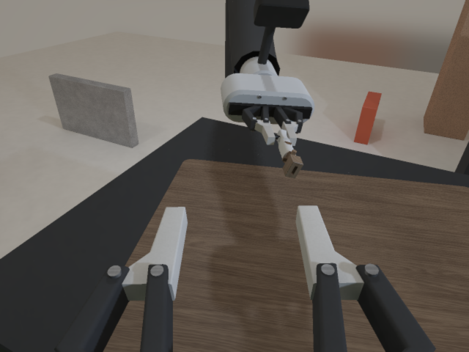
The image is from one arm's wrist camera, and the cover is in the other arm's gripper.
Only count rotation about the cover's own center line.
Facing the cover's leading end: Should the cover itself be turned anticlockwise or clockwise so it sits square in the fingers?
Anticlockwise
